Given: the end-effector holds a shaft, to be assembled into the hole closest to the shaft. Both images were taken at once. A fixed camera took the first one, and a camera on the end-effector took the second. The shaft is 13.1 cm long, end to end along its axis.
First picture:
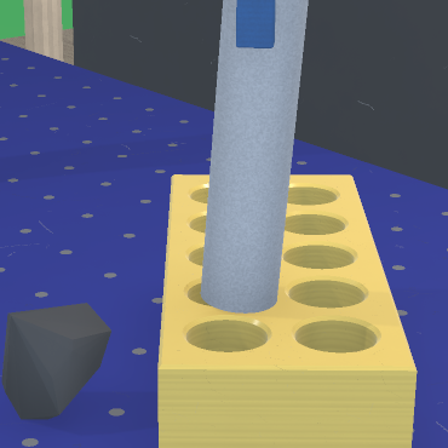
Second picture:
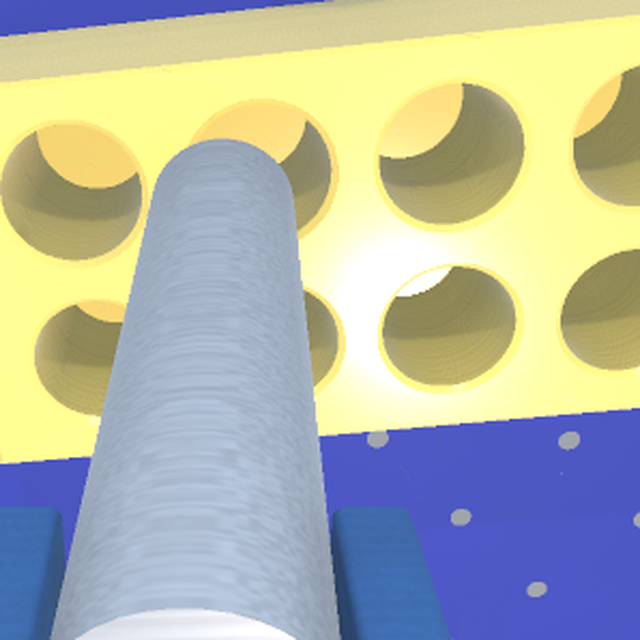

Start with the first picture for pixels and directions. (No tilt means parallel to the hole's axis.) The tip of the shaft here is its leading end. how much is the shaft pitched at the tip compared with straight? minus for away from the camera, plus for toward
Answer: -3°
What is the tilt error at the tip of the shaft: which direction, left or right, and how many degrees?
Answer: Left, 4°
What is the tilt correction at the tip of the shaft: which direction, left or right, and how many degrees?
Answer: Right, 4°
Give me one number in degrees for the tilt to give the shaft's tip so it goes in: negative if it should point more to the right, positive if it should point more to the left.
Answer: -4°
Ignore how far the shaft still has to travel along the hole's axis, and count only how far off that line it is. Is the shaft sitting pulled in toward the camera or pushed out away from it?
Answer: Pulled in toward the camera, 8.6 mm.
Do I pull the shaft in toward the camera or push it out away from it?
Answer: Push it out away from the camera, 8.6 mm.
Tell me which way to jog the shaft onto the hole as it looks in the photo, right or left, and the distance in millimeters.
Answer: Left, 5.5 millimeters
